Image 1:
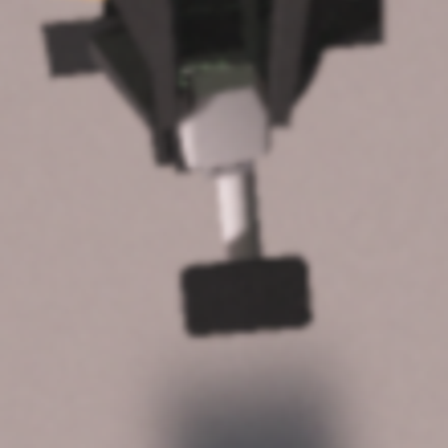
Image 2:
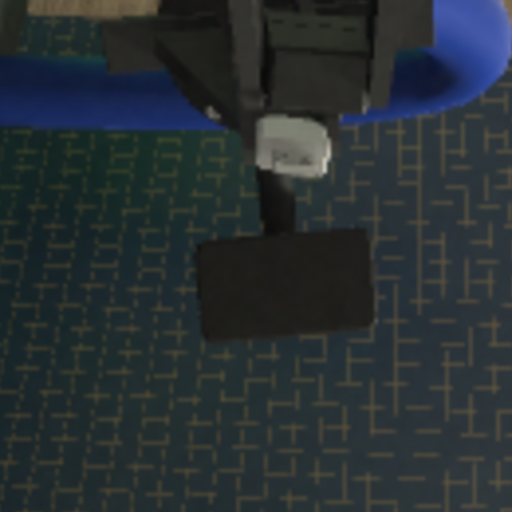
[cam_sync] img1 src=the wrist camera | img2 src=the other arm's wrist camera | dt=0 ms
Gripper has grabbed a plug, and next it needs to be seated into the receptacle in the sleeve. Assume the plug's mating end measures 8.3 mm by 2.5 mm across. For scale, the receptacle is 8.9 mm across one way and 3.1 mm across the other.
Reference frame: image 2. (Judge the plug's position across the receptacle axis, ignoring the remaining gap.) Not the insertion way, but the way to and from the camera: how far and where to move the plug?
23 mm closer to the camera
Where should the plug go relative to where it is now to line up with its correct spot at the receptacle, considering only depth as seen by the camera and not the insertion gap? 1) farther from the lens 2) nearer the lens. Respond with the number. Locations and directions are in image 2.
2
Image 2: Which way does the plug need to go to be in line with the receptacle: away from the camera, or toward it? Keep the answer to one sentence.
It needs to go toward the camera.
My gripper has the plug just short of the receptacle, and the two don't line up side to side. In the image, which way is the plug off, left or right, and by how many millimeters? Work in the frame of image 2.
Left, 7 mm
